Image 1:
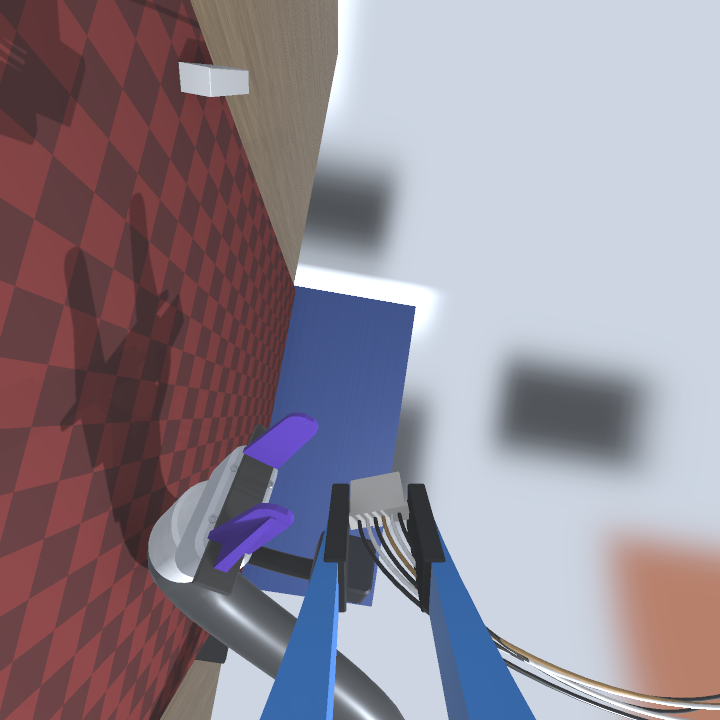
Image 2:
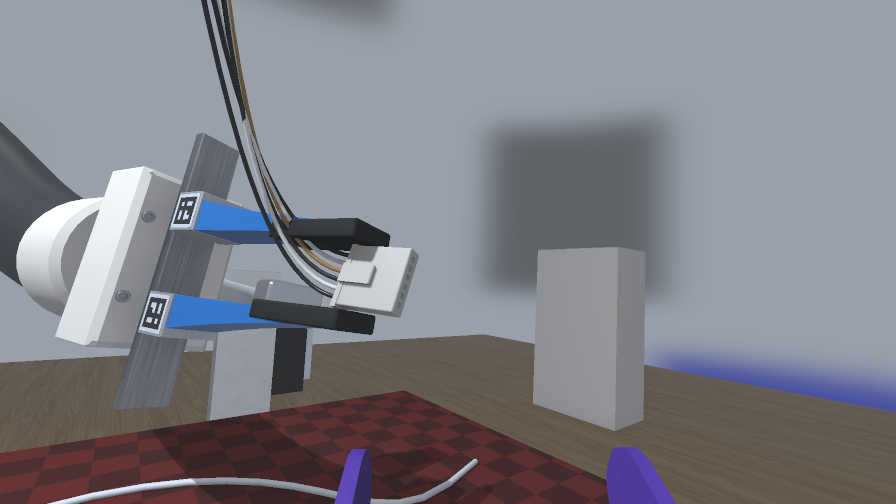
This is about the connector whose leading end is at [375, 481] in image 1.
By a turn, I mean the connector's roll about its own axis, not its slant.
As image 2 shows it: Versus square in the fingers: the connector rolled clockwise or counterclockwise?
Clockwise
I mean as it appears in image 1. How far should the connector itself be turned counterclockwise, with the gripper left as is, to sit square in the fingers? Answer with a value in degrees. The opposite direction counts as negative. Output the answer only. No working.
-12
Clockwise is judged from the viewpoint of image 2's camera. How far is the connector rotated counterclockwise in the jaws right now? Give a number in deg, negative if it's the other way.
-12
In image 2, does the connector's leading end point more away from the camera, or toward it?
Toward
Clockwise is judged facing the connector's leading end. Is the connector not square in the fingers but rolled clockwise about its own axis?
Yes
